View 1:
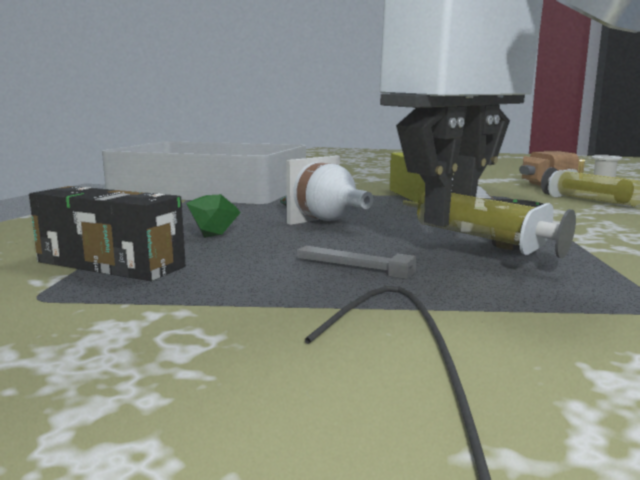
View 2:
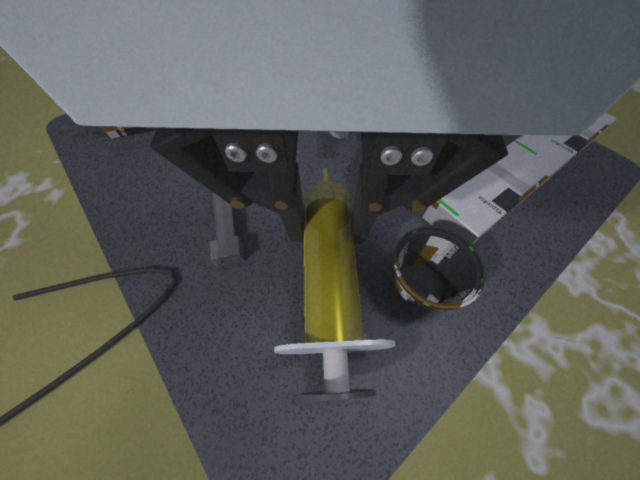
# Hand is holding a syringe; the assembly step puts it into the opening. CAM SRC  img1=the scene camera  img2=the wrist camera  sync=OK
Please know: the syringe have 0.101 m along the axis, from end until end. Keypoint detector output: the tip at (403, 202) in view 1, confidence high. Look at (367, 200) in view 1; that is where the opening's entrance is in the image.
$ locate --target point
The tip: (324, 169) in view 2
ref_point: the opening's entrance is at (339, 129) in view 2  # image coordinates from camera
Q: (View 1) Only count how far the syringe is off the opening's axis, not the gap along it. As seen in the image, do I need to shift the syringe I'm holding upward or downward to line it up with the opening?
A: downward
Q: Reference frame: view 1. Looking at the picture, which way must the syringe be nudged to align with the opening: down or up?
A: Down
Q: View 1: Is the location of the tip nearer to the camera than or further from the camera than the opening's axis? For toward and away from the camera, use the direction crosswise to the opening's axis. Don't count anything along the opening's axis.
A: nearer
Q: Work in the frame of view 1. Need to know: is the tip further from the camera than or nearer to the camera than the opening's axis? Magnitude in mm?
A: nearer, 4 mm
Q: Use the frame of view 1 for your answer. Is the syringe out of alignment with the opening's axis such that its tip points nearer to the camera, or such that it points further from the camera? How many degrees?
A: nearer, 12°
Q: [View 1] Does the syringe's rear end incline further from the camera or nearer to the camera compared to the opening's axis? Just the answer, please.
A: further
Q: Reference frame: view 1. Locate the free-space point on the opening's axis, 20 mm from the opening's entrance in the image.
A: (387, 204)
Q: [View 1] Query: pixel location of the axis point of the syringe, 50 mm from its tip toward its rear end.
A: (477, 216)
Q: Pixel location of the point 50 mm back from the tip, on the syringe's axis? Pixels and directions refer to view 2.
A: (329, 260)
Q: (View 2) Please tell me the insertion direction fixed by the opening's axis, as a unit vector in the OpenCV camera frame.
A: [0.15, -0.86, 0.49]
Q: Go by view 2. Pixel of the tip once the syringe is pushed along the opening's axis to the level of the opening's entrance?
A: (334, 123)
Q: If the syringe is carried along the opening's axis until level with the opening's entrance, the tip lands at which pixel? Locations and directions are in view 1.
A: (364, 194)
